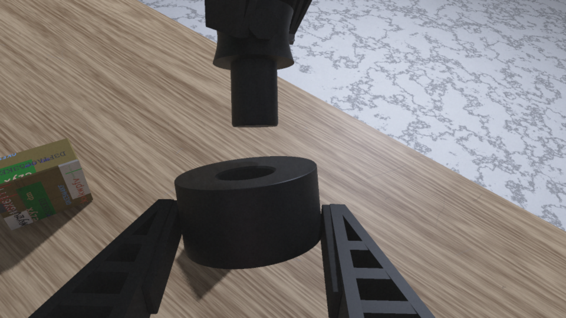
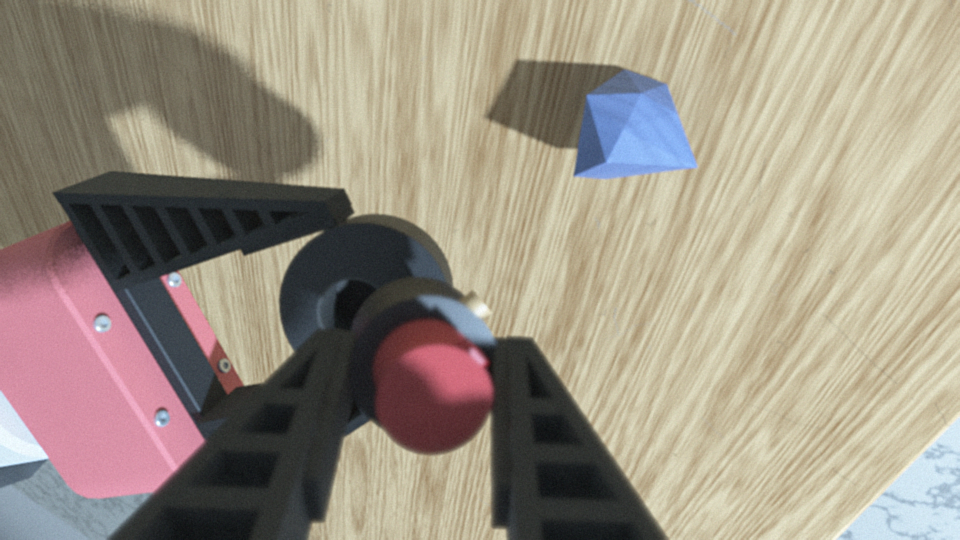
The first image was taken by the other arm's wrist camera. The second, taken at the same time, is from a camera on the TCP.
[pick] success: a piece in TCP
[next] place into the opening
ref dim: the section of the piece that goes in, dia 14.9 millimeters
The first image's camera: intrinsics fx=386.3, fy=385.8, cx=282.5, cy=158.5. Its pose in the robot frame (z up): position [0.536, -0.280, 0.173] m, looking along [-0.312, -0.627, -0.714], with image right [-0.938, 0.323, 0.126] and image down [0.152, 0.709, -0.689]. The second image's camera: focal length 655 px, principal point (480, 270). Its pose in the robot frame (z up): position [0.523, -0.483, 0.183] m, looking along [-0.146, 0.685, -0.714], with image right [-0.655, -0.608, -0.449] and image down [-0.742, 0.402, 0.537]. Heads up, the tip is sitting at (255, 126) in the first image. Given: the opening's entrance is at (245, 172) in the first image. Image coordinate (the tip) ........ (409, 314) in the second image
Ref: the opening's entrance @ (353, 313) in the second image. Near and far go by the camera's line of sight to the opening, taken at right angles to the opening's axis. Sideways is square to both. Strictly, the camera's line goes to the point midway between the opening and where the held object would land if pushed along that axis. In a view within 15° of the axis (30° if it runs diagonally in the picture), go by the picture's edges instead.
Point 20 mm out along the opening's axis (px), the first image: (237, 103)
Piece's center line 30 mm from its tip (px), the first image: (253, 32)
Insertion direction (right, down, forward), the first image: [0.10, 0.98, 0.19]
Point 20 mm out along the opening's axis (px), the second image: (336, 336)
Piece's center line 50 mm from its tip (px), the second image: (434, 400)
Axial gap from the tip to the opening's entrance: 11.7 mm
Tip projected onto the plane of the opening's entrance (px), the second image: (413, 302)
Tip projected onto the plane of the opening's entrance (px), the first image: (259, 161)
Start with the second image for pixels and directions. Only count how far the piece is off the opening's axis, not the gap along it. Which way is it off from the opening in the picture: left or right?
Right
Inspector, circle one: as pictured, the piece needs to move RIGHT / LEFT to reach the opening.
Left
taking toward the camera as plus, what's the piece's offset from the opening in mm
+9.6 mm
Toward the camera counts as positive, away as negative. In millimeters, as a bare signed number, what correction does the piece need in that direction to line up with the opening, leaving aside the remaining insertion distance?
-9.6
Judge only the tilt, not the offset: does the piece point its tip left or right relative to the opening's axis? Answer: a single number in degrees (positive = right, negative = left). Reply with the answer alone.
-9
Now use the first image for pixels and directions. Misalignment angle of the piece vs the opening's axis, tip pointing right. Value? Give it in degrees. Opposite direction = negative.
-5
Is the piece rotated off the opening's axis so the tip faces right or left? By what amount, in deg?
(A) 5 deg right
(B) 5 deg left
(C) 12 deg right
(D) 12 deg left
B
